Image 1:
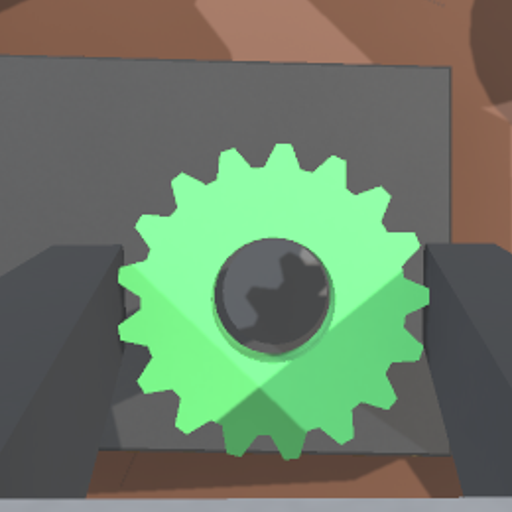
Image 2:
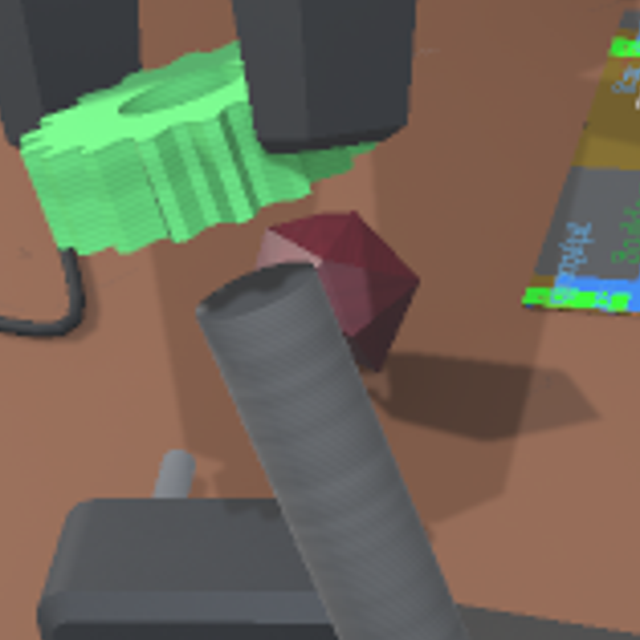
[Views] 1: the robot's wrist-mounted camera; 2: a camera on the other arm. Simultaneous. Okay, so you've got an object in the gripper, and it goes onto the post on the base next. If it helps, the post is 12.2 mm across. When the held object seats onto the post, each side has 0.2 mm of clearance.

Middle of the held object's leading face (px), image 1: [272, 295]
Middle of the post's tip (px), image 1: [275, 291]
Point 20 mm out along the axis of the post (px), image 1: [281, 290]
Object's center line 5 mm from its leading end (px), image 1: [272, 297]
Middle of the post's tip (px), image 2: [254, 290]
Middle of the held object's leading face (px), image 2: [218, 185]
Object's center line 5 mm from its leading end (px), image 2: [199, 135]
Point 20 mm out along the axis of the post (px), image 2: [171, 95]
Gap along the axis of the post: 10.7 mm
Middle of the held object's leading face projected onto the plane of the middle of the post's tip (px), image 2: [262, 288]
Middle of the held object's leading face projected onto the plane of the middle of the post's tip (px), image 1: [269, 295]

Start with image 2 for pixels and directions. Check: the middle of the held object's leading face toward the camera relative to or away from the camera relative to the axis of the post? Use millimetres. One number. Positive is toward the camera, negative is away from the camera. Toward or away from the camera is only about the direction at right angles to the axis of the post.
0.3

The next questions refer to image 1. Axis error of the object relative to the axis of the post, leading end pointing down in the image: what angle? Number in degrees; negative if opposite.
-3

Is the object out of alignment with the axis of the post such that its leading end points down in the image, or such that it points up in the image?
Up
